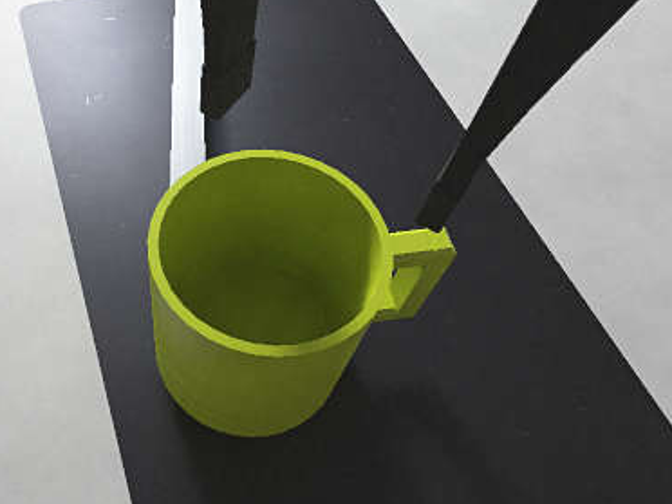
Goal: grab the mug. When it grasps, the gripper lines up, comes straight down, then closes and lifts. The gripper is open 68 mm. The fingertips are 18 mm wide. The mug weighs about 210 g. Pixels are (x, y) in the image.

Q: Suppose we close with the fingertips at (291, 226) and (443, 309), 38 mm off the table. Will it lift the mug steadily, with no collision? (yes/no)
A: no
